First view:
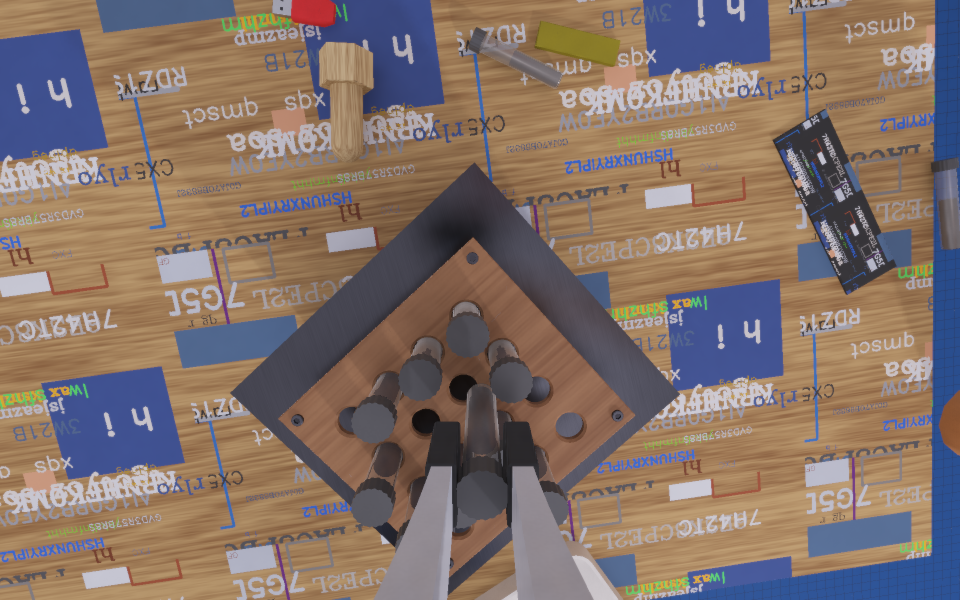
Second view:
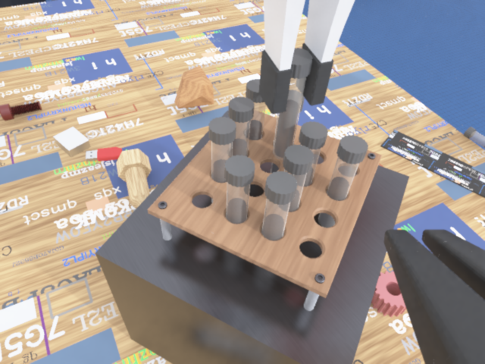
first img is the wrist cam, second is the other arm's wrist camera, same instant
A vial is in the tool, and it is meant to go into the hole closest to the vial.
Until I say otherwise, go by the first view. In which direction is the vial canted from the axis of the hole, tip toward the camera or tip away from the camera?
toward
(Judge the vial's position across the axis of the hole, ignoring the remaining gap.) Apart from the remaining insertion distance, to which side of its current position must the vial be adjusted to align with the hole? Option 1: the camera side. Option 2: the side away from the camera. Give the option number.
1
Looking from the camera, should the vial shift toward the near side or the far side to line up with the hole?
Near side
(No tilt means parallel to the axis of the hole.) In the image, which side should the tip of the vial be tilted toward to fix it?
Left
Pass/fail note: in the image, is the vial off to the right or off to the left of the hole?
Off to the right
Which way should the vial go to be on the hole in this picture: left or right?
left
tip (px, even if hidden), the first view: [481, 396]
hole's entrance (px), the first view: [463, 389]
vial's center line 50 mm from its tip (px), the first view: [481, 469]
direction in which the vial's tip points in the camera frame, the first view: [0.00, -0.19, 0.98]
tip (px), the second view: [282, 153]
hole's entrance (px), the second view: [269, 164]
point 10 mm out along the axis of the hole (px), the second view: [271, 152]
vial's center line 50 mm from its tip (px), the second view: [293, 79]
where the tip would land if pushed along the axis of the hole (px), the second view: [280, 162]
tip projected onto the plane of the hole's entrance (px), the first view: [480, 389]
